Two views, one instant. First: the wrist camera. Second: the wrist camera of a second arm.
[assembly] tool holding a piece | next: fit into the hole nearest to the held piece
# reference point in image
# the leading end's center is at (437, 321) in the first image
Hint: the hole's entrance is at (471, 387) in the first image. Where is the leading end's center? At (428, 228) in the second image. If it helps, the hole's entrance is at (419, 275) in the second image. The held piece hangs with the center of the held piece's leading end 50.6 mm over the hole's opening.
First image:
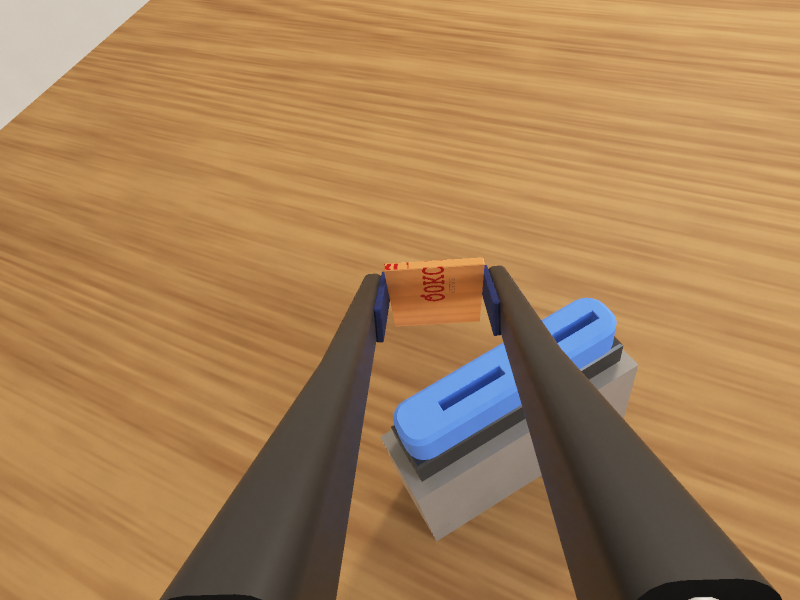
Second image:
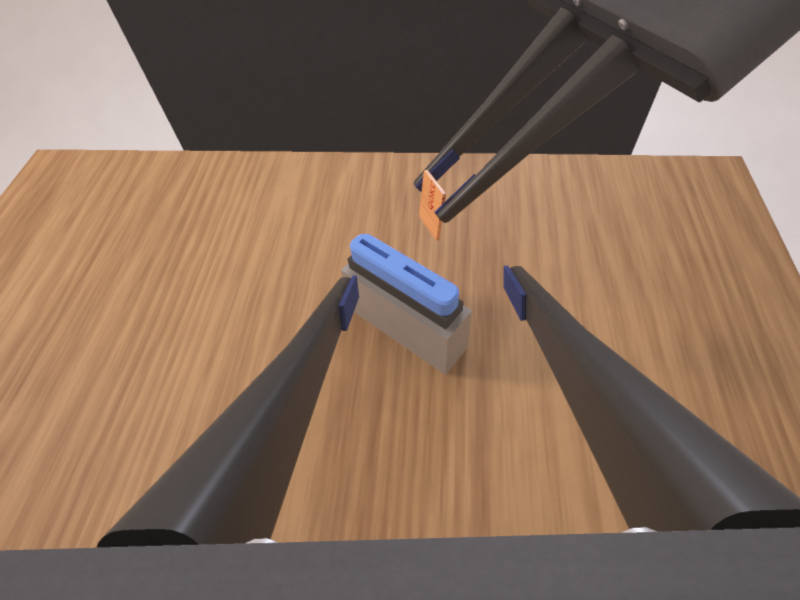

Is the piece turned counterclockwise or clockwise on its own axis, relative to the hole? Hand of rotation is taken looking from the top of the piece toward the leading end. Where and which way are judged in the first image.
Clockwise

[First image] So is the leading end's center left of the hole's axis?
Yes

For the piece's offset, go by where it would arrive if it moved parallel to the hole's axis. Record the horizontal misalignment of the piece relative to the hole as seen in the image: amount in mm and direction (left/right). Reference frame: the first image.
6.4 mm left

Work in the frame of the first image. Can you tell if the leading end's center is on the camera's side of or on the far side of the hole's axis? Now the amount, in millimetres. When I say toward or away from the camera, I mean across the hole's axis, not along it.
Camera's side, 3.9 mm

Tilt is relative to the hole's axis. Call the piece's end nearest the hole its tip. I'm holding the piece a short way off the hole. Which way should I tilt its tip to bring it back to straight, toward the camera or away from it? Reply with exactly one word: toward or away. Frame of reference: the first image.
toward

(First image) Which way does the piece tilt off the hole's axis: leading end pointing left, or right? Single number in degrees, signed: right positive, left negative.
-4.3

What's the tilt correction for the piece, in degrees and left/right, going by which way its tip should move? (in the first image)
4.3° right
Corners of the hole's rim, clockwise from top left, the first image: (437, 402), (498, 365), (505, 373), (443, 410)
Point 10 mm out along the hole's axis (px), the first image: (469, 374)
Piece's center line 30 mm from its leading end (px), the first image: (434, 268)
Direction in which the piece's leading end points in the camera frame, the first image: [0.09, 0.45, 0.89]
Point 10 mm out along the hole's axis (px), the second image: (419, 266)
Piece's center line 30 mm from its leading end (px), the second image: (434, 184)
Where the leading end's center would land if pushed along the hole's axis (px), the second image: (429, 279)
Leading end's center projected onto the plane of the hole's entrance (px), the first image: (455, 400)

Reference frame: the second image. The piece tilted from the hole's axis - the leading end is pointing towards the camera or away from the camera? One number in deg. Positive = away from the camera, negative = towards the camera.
-8.4
